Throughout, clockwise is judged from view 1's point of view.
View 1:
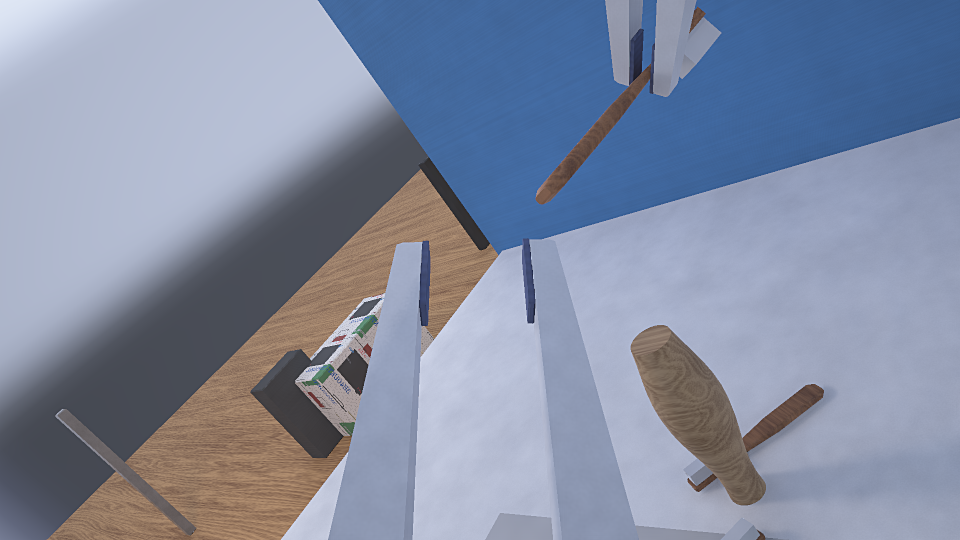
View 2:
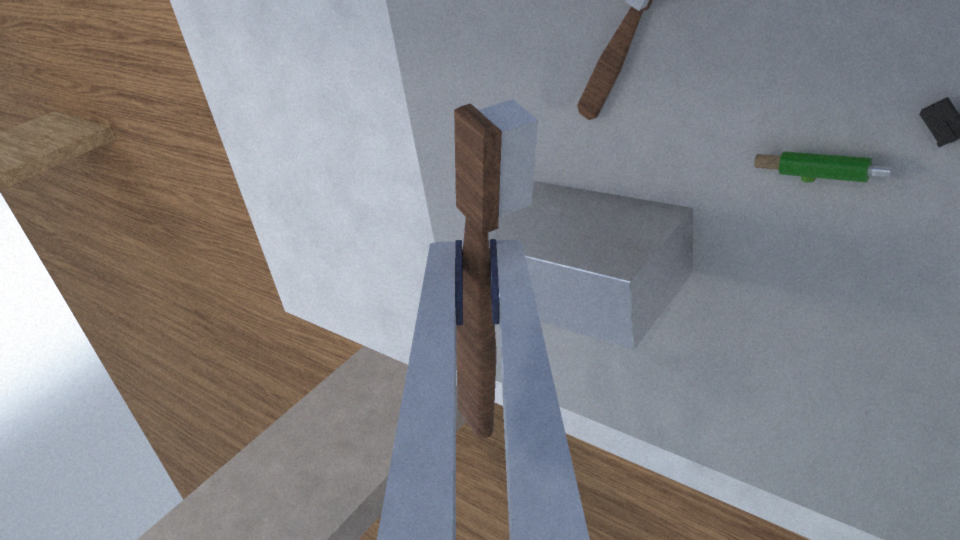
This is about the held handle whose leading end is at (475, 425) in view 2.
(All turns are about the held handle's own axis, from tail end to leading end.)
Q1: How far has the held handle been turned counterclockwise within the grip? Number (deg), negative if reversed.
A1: -30
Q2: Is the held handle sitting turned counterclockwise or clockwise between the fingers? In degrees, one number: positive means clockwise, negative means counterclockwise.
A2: 30
